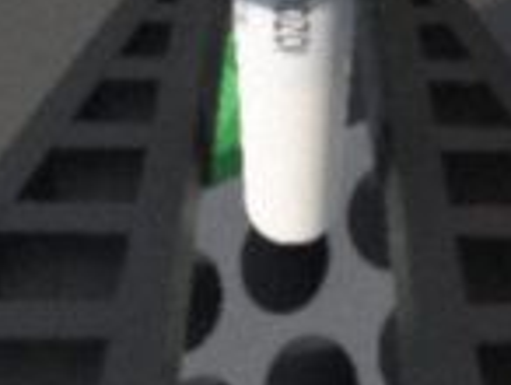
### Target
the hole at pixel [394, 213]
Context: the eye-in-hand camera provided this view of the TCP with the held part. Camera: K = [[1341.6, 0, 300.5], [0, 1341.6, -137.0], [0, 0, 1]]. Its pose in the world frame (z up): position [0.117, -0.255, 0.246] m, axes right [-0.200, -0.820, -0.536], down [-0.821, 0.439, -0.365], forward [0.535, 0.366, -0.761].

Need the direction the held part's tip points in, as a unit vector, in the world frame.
[-0.05, 0.56, -0.83]
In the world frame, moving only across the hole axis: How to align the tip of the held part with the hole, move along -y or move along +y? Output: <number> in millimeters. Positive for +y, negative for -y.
-8
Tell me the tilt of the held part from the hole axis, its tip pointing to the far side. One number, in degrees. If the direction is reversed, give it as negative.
28
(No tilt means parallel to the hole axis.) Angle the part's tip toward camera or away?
toward
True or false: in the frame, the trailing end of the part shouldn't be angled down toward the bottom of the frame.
False
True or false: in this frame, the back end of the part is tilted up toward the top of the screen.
True
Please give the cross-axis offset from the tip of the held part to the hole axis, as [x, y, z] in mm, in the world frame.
[-2.3, -8.1, 0.0]
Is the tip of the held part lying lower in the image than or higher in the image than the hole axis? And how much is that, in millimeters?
lower, 3 mm
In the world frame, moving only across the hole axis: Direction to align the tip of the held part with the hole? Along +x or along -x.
-x
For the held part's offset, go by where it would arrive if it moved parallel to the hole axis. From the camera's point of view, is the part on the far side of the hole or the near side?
The far side
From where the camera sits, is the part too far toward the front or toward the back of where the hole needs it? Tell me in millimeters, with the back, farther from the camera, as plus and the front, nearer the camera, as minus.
+8 mm
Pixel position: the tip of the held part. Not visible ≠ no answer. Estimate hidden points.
(293, 200)
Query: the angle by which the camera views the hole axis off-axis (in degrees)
30 deg
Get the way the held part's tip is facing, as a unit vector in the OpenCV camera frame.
[-0.01, 0.59, 0.81]
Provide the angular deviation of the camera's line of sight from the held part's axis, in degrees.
22 deg
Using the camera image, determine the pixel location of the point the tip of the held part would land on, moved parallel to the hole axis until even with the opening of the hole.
(346, 217)
